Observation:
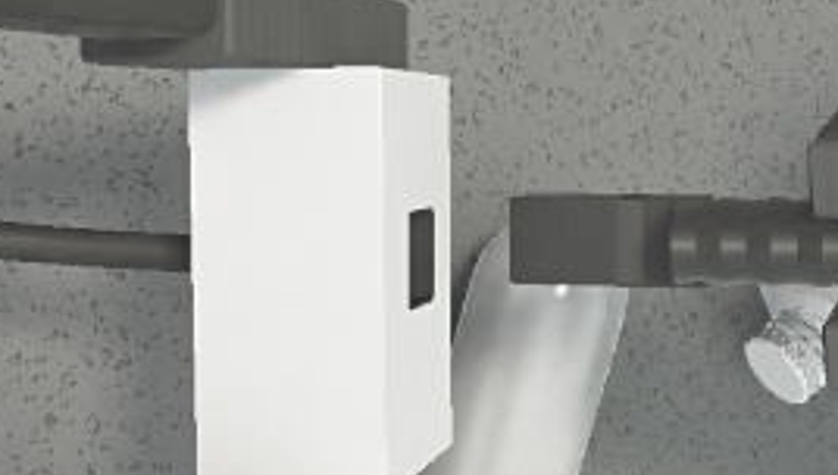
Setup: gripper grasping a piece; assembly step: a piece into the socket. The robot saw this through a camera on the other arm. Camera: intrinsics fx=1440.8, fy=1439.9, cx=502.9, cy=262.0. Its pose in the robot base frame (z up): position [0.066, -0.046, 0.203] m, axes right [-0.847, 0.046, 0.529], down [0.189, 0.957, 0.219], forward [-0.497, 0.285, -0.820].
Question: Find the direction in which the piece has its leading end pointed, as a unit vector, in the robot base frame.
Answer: [0.72, 0.00, -0.70]
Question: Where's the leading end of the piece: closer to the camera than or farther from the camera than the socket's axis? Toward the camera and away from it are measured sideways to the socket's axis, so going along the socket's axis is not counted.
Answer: farther
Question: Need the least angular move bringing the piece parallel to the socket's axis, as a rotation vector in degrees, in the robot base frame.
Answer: [0, 0, 0]
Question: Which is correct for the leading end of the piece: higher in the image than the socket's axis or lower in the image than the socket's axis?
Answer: higher
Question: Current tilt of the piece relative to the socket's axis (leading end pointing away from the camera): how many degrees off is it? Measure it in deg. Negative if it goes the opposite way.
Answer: 0
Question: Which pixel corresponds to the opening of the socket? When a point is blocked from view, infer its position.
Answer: (421, 257)
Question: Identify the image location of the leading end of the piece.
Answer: (518, 237)
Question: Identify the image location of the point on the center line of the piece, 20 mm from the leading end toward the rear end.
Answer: (695, 240)
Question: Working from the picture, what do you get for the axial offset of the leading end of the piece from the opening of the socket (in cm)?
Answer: 0.9
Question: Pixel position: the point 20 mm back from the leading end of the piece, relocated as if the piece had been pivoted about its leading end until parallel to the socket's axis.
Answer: (695, 239)
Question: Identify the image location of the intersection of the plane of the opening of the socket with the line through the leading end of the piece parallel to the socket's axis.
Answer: (444, 236)
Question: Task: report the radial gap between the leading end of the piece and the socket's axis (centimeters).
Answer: 1.0
